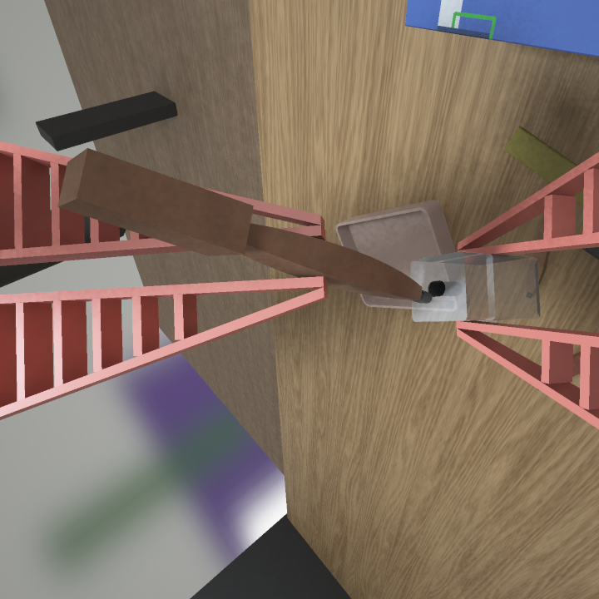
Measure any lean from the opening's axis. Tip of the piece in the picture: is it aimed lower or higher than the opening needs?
lower

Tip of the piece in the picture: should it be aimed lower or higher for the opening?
higher

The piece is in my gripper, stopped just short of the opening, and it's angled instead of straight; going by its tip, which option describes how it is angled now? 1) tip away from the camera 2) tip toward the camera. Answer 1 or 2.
1

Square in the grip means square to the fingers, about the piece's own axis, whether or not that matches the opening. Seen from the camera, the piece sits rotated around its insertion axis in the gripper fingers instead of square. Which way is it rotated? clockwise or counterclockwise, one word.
clockwise

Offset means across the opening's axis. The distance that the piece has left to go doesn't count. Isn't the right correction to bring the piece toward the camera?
Yes

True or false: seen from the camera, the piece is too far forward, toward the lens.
False

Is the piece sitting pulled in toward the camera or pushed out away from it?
Pushed out away from the camera, 2.8 mm.

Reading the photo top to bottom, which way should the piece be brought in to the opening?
Toward the top

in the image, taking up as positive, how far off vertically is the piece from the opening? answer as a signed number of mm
-1.9 mm

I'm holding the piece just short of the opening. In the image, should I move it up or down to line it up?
up
